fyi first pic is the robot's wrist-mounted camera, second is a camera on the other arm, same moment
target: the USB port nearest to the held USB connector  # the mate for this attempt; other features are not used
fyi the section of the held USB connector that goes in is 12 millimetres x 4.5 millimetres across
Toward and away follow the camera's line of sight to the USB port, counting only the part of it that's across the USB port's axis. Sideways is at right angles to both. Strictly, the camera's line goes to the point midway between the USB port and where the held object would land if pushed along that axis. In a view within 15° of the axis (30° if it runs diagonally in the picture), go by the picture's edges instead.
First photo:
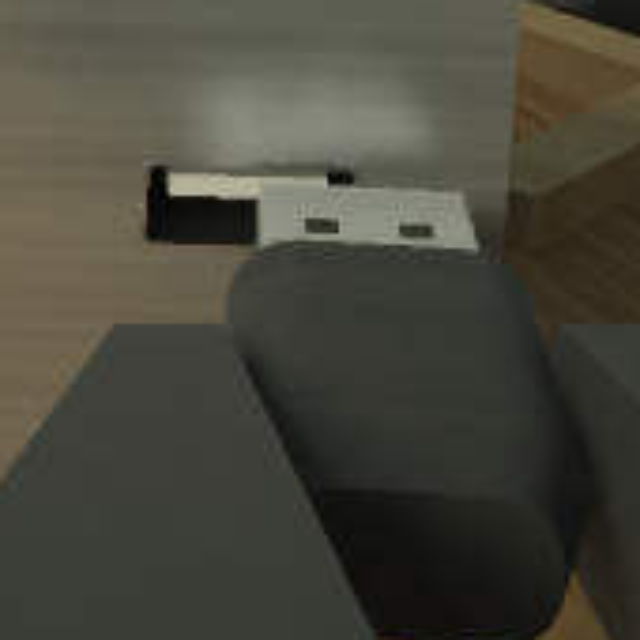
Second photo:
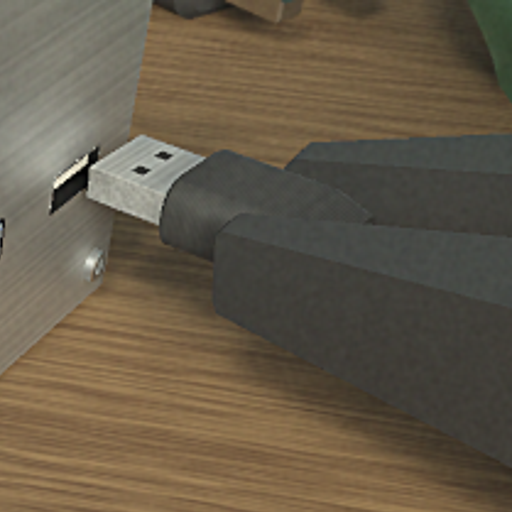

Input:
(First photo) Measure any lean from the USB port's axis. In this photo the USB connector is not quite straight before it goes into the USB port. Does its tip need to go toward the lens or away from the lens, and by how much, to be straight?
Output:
Toward the lens, 3°
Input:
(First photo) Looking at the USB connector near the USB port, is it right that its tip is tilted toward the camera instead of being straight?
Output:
No
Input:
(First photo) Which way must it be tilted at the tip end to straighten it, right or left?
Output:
left
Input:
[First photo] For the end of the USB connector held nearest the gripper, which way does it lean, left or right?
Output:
left
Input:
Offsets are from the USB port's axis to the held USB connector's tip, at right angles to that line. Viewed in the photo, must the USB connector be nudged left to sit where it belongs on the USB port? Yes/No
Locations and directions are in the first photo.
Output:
Yes
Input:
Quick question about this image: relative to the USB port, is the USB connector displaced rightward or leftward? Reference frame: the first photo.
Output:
It's displaced rightward.
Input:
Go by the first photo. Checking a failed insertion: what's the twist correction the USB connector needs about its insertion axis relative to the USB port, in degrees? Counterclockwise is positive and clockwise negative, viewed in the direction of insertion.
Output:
-2°
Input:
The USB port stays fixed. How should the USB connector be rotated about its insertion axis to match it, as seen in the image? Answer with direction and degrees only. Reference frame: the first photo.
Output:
clockwise 2 degrees
